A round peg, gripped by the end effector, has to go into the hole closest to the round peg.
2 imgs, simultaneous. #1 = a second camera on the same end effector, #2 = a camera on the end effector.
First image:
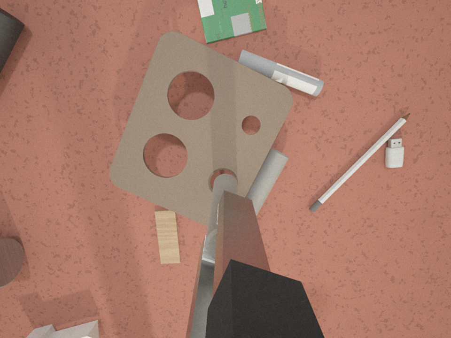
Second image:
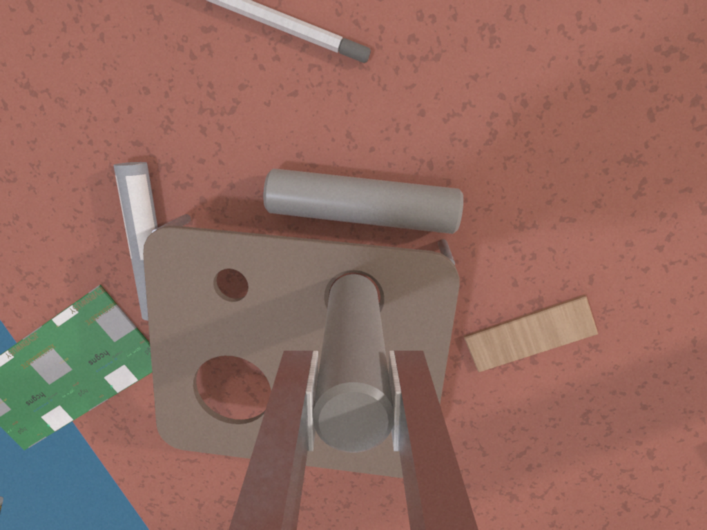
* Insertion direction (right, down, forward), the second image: [0.09, -0.32, 0.94]
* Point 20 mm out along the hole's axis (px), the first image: (222, 188)
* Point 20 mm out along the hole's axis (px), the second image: (350, 316)
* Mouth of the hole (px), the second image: (354, 298)
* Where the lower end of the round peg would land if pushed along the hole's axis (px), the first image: (225, 183)
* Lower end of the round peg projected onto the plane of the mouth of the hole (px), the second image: (354, 293)
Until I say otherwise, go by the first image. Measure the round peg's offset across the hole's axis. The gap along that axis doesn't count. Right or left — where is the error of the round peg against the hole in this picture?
Right
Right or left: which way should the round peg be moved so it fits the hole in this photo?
left
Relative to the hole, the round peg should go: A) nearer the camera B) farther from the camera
A
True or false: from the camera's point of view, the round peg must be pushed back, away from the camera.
False
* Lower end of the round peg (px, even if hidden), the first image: (225, 184)
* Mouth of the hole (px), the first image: (223, 182)
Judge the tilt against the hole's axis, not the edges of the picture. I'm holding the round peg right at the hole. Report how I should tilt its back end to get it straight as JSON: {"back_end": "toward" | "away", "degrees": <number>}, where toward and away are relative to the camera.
{"back_end": "toward", "degrees": 5.4}
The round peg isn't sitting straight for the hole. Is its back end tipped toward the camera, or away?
Away
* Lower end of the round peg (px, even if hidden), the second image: (353, 295)
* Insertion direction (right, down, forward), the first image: [0.00, -0.20, 0.98]
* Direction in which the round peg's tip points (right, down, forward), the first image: [0.00, -0.29, 0.96]
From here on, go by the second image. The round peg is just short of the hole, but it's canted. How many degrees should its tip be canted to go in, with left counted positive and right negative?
-4.5°
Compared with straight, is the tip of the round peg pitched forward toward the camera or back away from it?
The tip is pitched back away from the camera.
